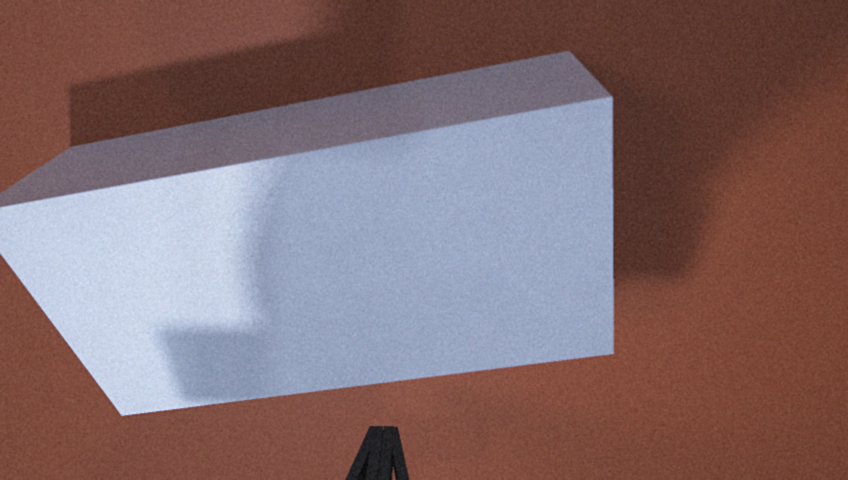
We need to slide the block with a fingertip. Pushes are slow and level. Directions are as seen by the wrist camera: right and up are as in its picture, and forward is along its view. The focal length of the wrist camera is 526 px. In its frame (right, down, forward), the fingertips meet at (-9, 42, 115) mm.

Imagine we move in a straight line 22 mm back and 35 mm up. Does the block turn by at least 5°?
Yes

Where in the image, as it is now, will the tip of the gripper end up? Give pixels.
(372, 279)

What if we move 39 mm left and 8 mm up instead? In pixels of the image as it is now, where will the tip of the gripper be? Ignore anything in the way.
(205, 397)

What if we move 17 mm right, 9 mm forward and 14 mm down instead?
(457, 477)
